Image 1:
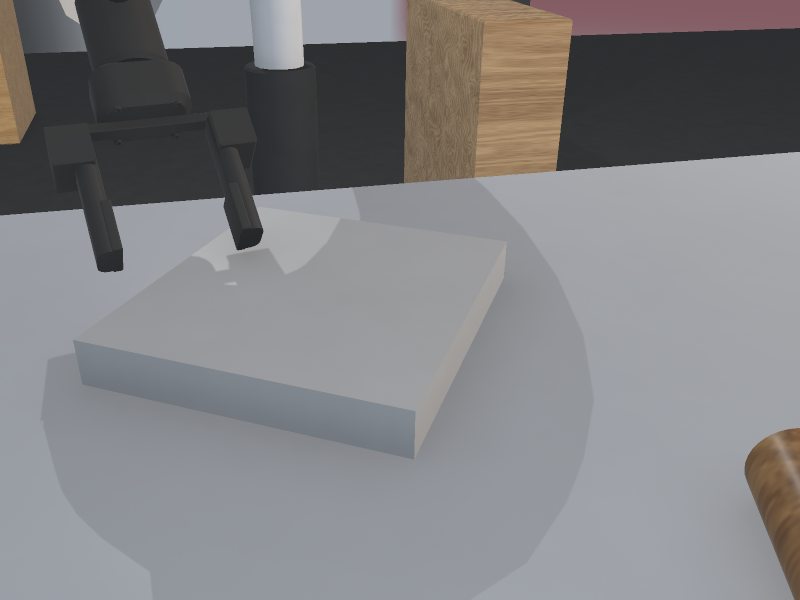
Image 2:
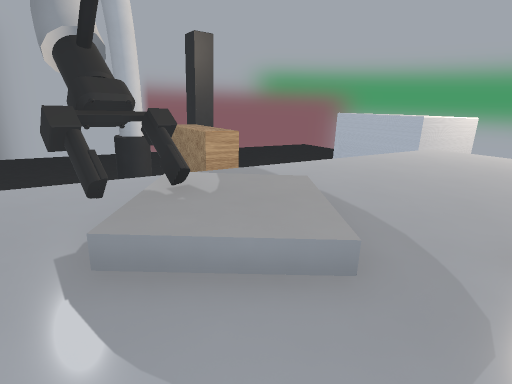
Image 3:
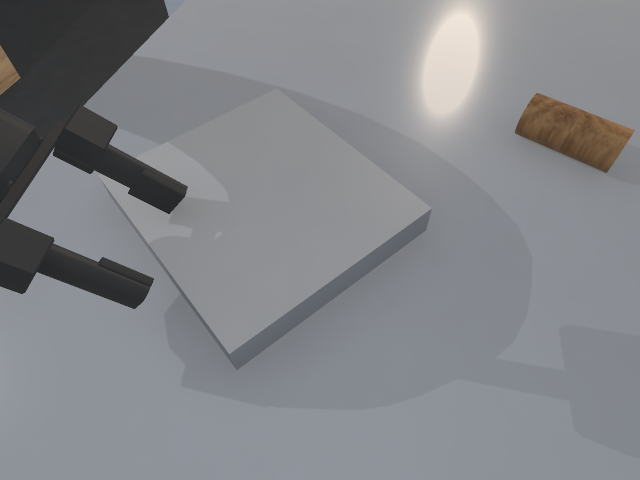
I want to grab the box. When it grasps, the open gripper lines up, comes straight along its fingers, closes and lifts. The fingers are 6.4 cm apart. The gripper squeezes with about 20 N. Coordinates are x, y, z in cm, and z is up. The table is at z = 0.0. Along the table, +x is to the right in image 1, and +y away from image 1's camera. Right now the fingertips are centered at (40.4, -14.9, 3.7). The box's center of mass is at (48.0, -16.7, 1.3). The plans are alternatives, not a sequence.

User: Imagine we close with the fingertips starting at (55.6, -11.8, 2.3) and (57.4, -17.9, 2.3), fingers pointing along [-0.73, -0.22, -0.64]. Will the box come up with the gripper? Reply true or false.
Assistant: false

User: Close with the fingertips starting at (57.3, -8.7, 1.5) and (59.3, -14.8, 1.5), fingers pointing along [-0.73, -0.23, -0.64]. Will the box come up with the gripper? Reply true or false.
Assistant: false

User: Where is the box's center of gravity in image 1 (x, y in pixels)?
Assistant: (319, 304)

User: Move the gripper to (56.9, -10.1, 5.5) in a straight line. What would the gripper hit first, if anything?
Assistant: Nothing
